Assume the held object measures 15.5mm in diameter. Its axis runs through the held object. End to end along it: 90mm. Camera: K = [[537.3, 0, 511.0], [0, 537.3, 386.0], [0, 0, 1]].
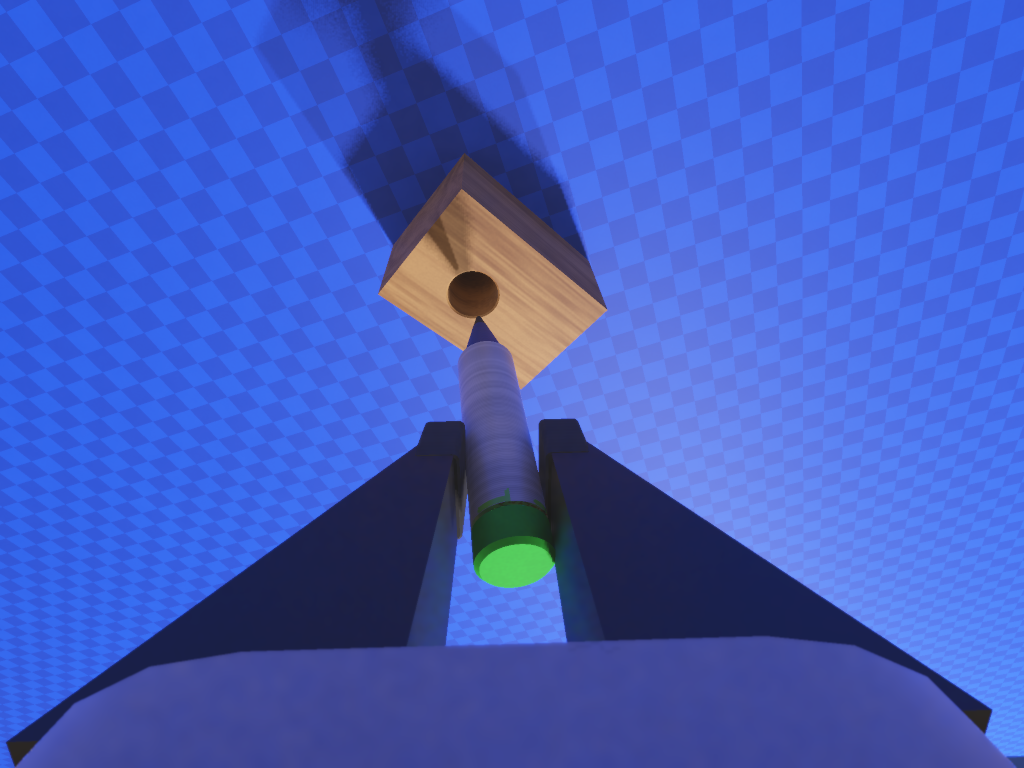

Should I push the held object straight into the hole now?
Not yet. Tilt the held object's rear end 4° left, pivoting on its leading end. Shift the held object 1.9 mm left and 3.8 mm to the near side. Then push it straight in.

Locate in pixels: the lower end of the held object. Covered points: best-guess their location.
(478, 318)

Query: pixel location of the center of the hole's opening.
(472, 295)

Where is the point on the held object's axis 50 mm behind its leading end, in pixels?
(494, 423)

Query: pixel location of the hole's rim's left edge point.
(447, 294)

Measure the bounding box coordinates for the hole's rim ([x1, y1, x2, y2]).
[447, 271, 498, 317]

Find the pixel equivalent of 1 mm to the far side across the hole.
2.8

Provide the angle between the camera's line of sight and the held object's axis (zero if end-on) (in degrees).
31°

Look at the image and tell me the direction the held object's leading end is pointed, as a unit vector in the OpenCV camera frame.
[-0.12, -0.61, 0.78]

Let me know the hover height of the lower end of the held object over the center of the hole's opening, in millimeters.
7.9 mm

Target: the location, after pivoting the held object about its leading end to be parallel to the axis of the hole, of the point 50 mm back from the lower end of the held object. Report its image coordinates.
(478, 424)

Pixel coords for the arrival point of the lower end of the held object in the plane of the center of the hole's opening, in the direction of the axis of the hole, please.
(478, 305)

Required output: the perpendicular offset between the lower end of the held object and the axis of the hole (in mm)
4.2 mm
